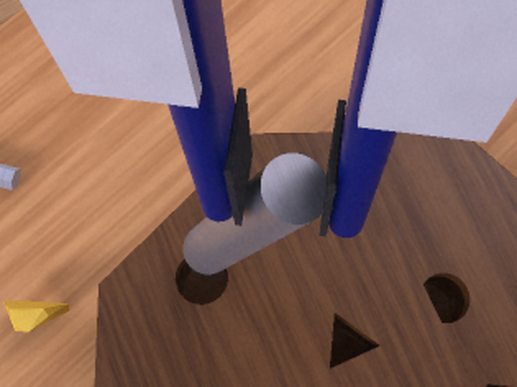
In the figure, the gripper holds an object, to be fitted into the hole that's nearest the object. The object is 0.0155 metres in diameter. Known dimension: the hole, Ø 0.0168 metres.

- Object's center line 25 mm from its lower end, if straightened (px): [202, 232]
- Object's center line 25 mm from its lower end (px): [228, 234]
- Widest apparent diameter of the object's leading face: 50 px
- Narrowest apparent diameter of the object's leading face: 49 px
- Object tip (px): [207, 249]
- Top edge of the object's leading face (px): [208, 224]
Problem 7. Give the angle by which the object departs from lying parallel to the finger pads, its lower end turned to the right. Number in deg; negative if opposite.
-19
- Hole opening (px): [201, 278]
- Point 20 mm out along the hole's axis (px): [196, 268]
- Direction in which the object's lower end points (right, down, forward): [-0.31, 0.25, 0.92]
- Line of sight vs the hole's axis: 9°
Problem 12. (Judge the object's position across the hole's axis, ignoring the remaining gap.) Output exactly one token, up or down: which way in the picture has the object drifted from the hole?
up
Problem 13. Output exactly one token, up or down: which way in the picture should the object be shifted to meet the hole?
down
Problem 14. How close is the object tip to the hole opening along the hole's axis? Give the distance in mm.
Unclear when looking along the axis: about 3 to 29 mm. A look from the side would settle it.
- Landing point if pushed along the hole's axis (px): [210, 255]
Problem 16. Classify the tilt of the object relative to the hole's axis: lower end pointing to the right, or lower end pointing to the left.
Left
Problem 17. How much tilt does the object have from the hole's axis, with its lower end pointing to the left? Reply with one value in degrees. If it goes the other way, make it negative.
17
